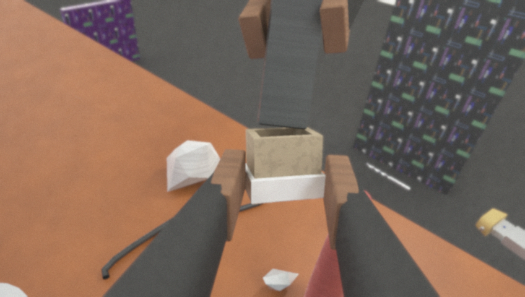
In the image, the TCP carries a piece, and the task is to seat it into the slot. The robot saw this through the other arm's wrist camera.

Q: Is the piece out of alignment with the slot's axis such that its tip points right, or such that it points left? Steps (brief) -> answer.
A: Tip at (280, 125)
30 mm back along its center line: (291, 46)
If it were straight, that would be at (281, 45)
The difference has a component of 9.7 px right
At about 2.68 px/mm, that's 9.7 / 2.68 = 3.6 mm
Its rear end leans asin(3.6 / 30) = 7° that way, so its tip points left
Final answer: Left
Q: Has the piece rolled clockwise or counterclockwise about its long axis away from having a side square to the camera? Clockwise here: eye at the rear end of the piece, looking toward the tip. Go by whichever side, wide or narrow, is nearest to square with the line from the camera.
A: Counterclockwise
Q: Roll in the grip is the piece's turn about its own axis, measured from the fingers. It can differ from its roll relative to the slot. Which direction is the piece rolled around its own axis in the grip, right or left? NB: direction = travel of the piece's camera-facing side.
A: Right
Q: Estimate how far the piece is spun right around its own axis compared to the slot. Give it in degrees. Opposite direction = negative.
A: -8
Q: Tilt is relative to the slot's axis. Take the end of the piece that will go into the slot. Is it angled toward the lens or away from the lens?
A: Toward the lens
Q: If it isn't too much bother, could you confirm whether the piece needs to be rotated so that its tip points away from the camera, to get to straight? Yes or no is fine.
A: Yes
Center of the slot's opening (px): (282, 132)
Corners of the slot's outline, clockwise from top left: (254, 130), (301, 128), (312, 134), (260, 137)
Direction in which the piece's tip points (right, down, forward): [-0.12, 0.97, 0.21]
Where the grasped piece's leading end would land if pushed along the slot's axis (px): (280, 130)
